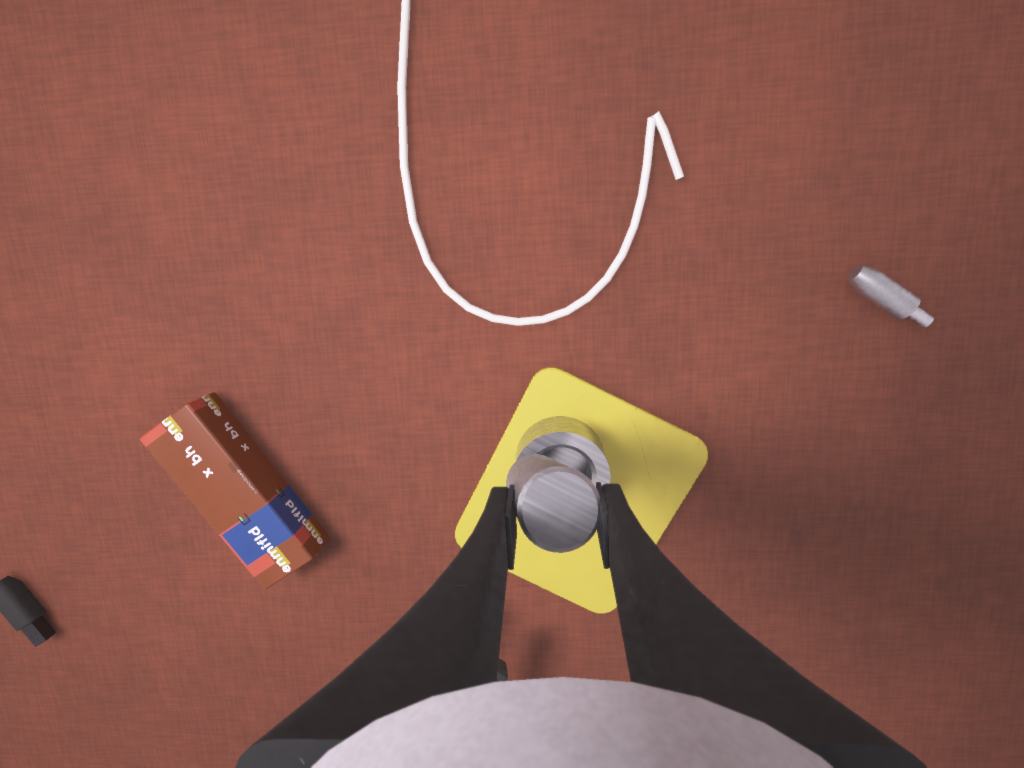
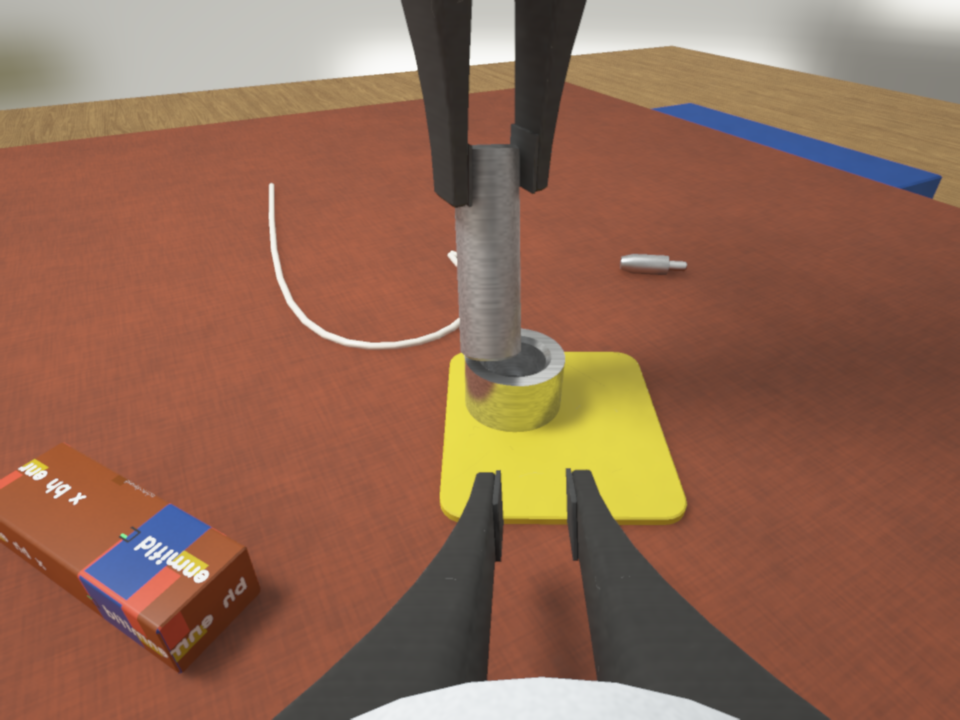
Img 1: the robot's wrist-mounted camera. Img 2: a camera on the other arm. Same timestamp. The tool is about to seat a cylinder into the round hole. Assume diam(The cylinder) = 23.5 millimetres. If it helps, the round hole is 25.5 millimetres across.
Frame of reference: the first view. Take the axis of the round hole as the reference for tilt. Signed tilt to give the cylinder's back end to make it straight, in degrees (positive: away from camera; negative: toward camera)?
+17°
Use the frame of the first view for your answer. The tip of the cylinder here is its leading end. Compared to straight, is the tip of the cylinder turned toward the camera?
No
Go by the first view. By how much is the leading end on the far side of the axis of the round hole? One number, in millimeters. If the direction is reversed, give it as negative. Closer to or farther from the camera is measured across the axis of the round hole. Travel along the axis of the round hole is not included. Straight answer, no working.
0.2
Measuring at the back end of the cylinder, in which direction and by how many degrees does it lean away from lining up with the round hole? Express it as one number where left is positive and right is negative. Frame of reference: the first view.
-7°
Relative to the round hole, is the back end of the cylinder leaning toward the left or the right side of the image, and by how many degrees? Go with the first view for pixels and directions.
Toward the right side, 7 degrees
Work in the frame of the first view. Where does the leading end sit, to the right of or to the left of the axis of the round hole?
left
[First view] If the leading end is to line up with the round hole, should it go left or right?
right
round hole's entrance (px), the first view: x=561, y=478
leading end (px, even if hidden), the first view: x=534, y=482
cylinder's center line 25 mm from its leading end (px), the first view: x=541, y=489
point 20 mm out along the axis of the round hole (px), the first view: x=562, y=498
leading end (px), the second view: x=490, y=353
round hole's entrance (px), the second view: x=514, y=355
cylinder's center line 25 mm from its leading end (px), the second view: x=489, y=289
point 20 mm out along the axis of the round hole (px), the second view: x=516, y=312
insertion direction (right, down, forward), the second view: [0.00, 0.81, 0.58]
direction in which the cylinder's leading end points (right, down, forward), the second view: [0.03, 0.95, 0.30]
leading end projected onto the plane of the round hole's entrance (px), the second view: x=490, y=362
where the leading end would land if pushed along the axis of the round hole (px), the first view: x=534, y=478
